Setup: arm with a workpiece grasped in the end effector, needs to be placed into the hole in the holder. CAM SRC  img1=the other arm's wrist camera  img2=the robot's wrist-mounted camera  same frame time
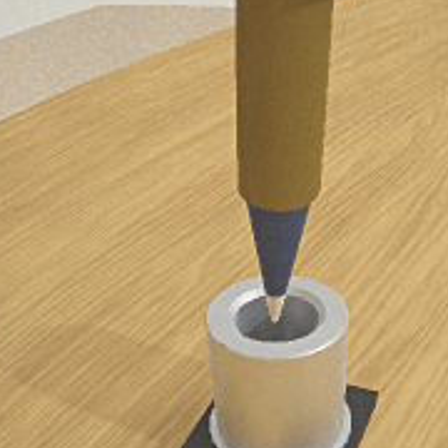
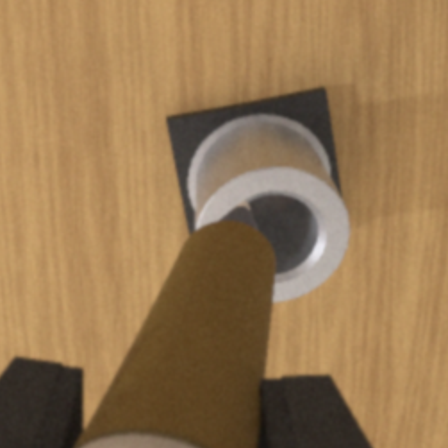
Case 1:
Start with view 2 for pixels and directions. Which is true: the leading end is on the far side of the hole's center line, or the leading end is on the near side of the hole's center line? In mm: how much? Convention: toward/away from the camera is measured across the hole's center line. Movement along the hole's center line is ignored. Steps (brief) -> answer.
View 2: leading end at [244, 204], hole at [273, 238]
View 1: leading end at [274, 319], hole at [276, 312]
Let g be the gap along the axis, d the offset away from view 2's camera, and s the offset to the right in view 2
s ≈ -4.6 mm
In view 2 it looks -8.4 mm out along the axis: 0.45 g + 0.89 d + 0.03 s = -8.4
In view 1 it looks -1.5 mm out along the axis: 0.82 g + 0.54 d + 0.21 s = -1.5
Solving: g = 8.2 mm, d = -13.4 mm
So: 13.4 mm to the near side
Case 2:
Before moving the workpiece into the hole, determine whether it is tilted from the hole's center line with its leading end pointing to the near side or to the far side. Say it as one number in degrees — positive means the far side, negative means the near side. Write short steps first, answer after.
Leading end at [244, 204]
50 mm back along its center line: [215, 304]
If it were straight, that would be at [266, 339]
The difference has a component of 41.6 px to the near side
At about 5.88 px/mm, that's 41.6 / 5.88 = 7.1 mm
Its back end leans asin(7.1 / 50) = 8° that way, so its leading end points to the far side
So: +8
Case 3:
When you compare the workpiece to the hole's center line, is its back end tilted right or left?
Left
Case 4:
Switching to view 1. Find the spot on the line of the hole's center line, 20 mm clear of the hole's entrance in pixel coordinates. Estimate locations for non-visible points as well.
[273, 239]
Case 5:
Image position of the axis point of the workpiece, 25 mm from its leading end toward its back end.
[277, 228]
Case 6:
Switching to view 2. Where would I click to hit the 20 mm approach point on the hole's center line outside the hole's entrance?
[284, 281]
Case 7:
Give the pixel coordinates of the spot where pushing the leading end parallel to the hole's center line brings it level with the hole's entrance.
[241, 189]
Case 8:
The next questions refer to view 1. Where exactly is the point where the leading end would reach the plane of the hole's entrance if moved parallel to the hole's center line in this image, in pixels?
[275, 349]
